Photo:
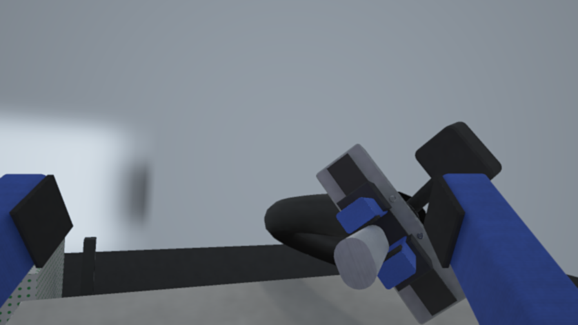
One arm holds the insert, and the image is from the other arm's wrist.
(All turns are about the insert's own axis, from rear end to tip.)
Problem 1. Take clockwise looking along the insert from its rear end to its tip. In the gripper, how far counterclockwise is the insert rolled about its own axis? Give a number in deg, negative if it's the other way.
14
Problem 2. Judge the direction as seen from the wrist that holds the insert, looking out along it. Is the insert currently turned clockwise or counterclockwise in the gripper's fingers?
Counterclockwise
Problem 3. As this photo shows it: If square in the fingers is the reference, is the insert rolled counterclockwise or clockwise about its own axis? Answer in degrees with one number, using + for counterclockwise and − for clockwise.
-14
